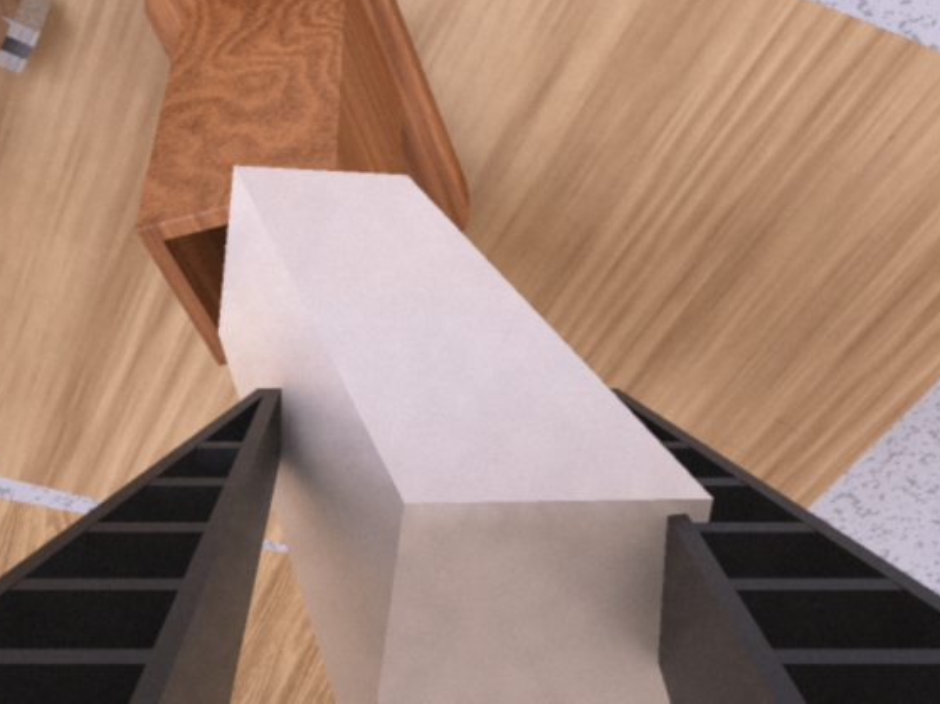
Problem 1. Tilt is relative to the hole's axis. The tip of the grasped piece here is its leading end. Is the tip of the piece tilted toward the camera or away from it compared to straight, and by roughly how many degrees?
Away from the camera, 25°

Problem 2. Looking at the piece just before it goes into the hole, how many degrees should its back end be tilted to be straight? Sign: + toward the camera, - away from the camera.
-25°

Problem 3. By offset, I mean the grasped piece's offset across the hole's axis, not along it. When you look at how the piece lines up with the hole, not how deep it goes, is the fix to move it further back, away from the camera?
Yes

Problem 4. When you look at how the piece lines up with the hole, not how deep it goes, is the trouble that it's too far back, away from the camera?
No

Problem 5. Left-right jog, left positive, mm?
7.2 mm

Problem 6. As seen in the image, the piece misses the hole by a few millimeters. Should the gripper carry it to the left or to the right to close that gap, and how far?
To the left, 7.2 mm

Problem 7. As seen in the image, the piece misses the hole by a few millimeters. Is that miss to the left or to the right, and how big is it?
To the right, 7.2 mm

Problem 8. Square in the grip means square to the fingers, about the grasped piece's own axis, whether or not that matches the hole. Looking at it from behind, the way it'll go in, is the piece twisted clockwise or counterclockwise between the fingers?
clockwise

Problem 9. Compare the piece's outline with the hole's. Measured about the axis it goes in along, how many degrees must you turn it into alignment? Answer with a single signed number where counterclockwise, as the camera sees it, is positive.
+28 degrees

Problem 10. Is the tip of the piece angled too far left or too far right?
Too far left

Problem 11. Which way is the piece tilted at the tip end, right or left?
Left
